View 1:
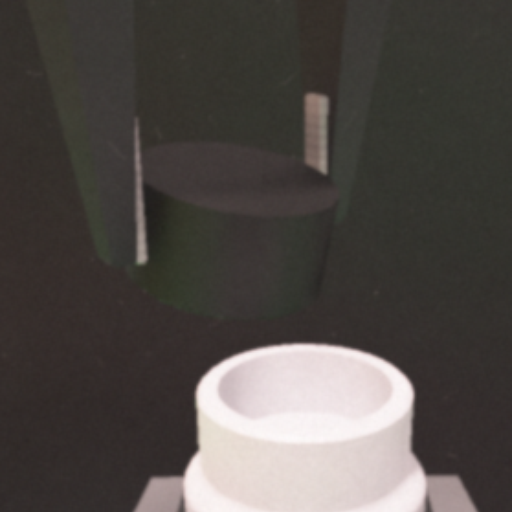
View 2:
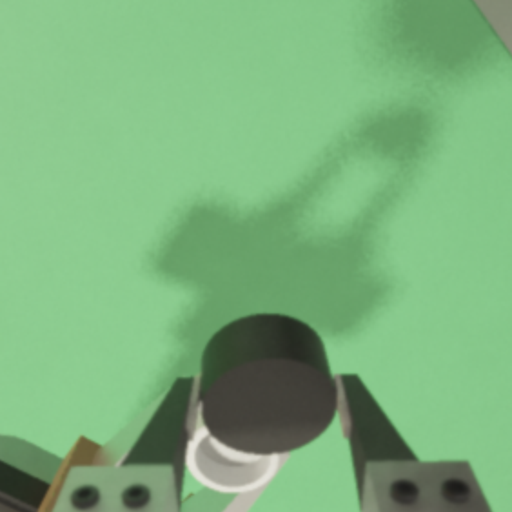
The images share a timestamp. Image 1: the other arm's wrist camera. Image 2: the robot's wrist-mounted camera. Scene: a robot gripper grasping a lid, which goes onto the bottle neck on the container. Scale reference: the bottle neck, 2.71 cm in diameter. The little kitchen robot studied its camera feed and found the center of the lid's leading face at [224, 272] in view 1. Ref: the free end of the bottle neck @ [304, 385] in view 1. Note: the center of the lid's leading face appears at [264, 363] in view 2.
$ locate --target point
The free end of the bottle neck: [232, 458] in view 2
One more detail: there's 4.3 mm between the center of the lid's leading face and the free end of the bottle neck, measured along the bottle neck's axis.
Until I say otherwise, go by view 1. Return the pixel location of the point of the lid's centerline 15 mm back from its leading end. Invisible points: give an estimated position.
[236, 184]

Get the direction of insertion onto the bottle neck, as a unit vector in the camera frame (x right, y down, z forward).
[0.01, 0.93, 0.37]

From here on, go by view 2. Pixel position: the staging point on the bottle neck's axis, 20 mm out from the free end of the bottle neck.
[229, 508]

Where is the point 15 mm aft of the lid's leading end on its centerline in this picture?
[269, 406]

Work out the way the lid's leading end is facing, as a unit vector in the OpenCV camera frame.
[-0.08, -0.71, 0.71]

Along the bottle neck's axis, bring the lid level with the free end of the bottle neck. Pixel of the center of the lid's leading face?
[263, 355]

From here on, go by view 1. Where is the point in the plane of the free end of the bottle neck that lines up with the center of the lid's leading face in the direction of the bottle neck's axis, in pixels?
[224, 297]

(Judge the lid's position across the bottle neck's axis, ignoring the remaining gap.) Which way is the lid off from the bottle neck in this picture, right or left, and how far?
Left, 11 mm

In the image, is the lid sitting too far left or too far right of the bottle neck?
Left

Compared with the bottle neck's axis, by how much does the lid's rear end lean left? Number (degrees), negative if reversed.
-10

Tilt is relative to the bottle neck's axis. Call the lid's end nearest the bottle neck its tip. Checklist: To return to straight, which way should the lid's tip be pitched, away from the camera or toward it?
The tip should be pitched 7° toward the camera.

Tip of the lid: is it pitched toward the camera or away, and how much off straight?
Away, 7°

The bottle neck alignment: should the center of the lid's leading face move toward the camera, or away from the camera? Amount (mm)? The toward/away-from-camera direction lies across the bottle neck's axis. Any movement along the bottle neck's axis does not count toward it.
toward, 33 mm

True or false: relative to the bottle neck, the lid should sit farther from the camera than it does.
False
